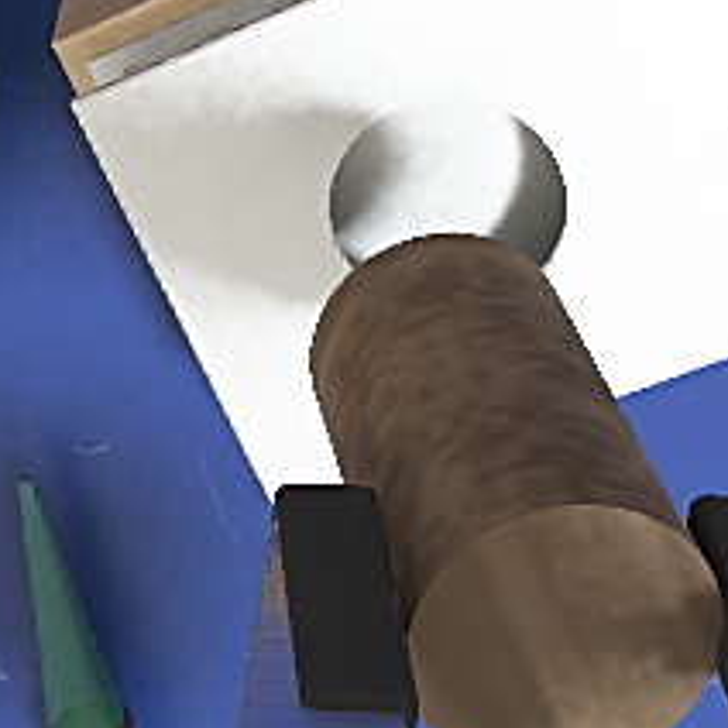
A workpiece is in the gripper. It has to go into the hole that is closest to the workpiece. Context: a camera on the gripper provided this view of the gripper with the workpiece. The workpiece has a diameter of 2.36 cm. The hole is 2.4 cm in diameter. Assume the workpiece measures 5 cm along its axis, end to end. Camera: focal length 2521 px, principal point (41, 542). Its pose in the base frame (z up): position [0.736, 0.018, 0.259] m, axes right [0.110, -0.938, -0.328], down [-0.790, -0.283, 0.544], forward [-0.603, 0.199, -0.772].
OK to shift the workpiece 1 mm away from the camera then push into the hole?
No. That move goes the wrong way. Tilt the workpiece's rear end 12 degrees left, pivoting on its leading end. Move the workpiece 1 mm toward the camera. Then guide it straight in.

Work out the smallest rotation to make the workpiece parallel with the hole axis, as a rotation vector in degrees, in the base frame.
[-11, -1, 1]

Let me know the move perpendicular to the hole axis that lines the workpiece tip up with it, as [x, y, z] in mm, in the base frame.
[1.1, -0.1, -0.1]

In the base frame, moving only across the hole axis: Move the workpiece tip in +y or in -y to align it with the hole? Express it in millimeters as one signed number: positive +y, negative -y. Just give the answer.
0
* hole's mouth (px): (447, 210)
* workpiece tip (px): (438, 353)
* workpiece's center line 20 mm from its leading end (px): (483, 456)
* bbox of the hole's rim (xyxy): [328, 97, 567, 319]
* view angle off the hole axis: 22 degrees

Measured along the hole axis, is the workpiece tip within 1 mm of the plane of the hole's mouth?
no
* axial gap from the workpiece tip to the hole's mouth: 32 mm
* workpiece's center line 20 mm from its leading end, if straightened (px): (434, 454)
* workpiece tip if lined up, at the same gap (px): (442, 342)
